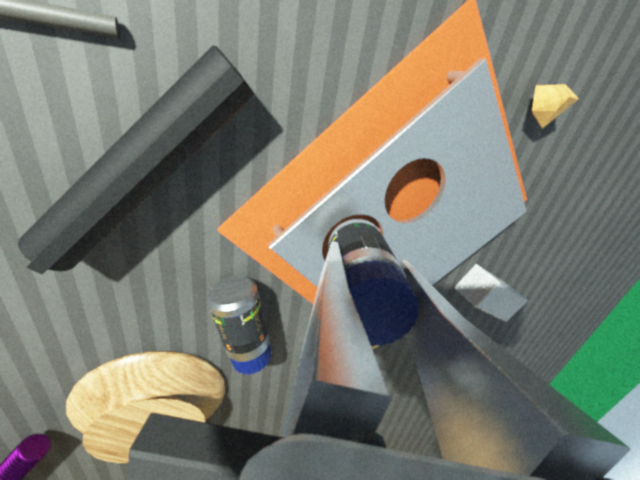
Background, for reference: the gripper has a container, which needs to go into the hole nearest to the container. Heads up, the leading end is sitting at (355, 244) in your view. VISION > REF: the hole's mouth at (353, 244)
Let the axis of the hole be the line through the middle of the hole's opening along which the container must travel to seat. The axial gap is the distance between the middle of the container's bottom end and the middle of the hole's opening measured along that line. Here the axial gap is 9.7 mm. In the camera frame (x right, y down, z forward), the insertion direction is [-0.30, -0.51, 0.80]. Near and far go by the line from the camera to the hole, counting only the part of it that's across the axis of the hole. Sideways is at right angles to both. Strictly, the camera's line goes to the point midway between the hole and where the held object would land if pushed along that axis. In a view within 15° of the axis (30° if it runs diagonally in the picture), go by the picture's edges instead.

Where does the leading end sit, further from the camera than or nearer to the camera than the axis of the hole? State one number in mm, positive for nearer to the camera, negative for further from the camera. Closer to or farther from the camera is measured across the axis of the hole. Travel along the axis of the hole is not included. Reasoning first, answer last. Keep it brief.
Leading end at (355, 244), hole at (353, 244)
Gap along the axis ≈ 9.7 mm
Pushed straight in, it lands at (347, 234)
Its miss has a component of 11.1 px nearer to the camera
Scale that way ≈ 1.46 px/mm
Offset = 11.1 / 1.46 = 7.6 mm
Answer: 7.6
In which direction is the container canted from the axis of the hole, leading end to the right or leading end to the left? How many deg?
Right, 8°
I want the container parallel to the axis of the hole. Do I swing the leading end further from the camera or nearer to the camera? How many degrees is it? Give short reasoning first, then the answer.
If it were straight, the container would be seen about 41° from end-on
It's seen about 23° from end-on
Its rear end leans 41 - 23 = 18° nearer to the camera, so its leading end points further from the camera
Answer: Nearer, 18°
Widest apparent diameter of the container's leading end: 47 px
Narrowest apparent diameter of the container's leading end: 42 px
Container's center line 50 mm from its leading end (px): (373, 299)
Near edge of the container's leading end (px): (342, 226)
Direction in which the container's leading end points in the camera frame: [0.00, -0.37, 0.93]
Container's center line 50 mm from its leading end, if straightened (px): (412, 315)
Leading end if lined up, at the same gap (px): (361, 254)
